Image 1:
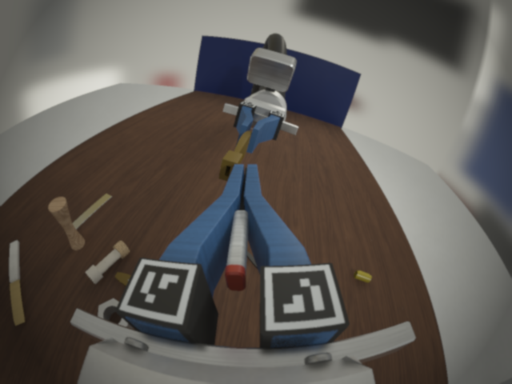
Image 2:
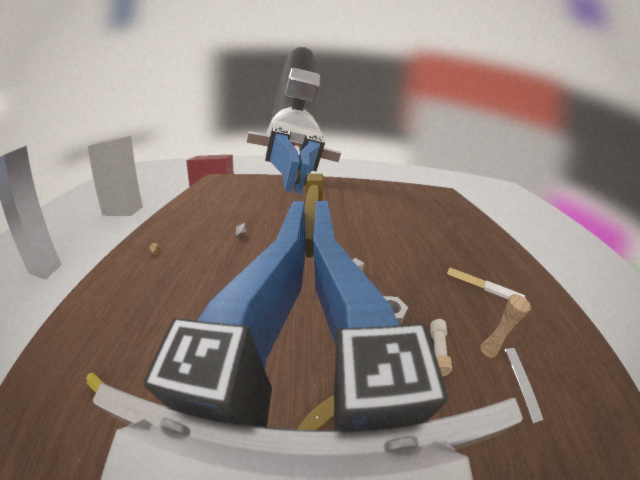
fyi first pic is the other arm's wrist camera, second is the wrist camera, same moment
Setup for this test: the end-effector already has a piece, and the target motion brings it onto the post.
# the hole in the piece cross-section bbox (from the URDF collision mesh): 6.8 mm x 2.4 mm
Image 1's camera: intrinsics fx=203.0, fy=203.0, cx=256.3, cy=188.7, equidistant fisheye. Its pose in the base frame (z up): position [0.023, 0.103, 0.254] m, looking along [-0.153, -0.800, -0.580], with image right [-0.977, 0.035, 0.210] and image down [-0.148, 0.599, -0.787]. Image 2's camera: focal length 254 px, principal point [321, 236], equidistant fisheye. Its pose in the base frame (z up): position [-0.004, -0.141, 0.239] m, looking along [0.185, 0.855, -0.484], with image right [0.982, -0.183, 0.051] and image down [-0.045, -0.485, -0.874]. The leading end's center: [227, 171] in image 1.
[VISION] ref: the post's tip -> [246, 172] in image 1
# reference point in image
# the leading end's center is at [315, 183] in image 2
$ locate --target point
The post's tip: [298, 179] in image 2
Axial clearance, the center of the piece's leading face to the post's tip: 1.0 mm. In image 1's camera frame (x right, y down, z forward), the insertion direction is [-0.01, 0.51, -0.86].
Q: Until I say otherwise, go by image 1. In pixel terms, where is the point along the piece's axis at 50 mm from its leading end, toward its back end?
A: [245, 142]
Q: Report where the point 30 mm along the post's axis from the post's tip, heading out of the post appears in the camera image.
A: [249, 153]
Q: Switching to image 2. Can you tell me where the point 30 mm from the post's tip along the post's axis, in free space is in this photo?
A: [300, 201]
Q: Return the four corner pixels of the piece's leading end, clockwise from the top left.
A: [308, 173], [323, 173], [322, 193], [308, 193]
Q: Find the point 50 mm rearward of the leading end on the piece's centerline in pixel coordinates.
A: [311, 222]
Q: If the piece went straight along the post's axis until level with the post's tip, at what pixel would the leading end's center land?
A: [315, 182]
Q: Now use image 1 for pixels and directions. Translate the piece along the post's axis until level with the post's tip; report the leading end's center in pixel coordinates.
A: [227, 172]
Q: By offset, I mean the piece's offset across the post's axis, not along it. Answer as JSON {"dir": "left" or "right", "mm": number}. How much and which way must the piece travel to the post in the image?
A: {"dir": "right", "mm": 11}
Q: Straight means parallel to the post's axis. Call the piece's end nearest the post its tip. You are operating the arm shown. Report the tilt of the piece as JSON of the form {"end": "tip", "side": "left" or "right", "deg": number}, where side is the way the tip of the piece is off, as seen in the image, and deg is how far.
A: {"end": "tip", "side": "left", "deg": 8}
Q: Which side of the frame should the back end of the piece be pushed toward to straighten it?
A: Left
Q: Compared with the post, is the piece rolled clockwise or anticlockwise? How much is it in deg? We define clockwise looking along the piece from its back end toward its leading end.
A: anticlockwise, 15 deg
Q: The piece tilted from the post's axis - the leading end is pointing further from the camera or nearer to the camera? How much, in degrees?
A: further, 3 deg
